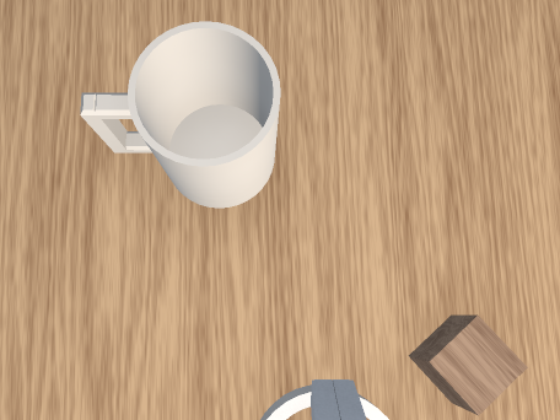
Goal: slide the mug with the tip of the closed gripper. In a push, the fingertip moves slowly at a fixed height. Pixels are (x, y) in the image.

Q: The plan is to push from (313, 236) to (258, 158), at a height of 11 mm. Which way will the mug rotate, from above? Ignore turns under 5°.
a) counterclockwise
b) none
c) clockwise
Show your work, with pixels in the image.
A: In the image, it goes mostly up.
The center of mass is at (203, 132). Projected to the push's height, it's at (208, 148).
The push's line passes right of the center of mass.
Pushing up, right of the center of mass, turns it counterclockwise.
Answer: a
